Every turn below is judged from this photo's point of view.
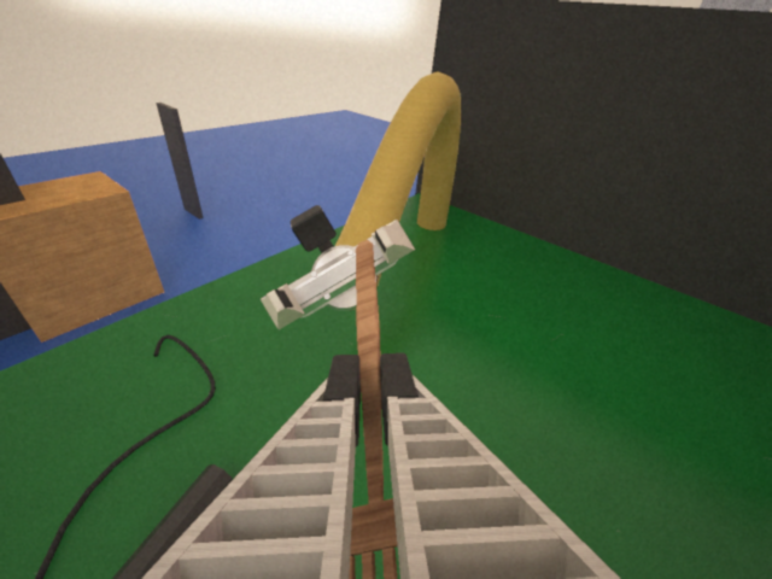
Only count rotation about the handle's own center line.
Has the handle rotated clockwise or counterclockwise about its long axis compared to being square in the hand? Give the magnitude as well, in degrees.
25 deg counterclockwise
